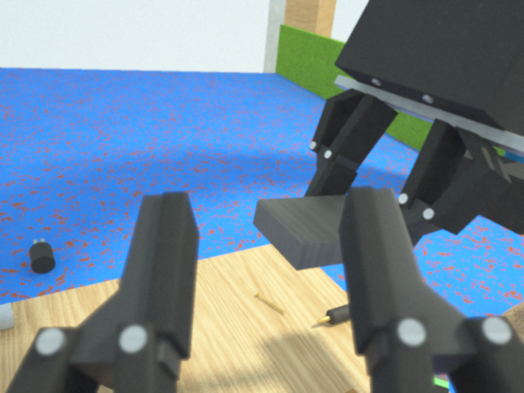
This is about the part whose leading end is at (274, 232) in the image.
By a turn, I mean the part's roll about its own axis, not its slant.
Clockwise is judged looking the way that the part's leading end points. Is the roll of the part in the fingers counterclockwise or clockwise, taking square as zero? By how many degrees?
1° counterclockwise
